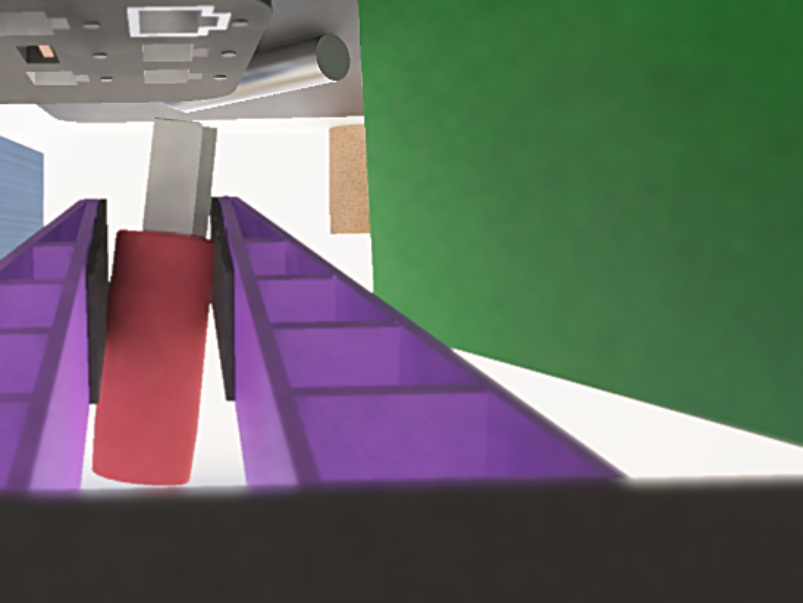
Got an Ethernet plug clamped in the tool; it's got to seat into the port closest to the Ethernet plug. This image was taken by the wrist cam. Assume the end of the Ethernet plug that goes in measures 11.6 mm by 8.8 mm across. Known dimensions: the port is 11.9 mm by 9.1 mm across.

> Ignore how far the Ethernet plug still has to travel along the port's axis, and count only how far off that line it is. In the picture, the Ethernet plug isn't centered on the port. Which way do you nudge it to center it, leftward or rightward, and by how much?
Leftward, 1.2 mm

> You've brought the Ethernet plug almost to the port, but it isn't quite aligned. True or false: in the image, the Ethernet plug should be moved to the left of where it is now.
True

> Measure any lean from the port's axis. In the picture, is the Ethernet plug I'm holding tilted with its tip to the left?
No

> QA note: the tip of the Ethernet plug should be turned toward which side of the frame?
Left
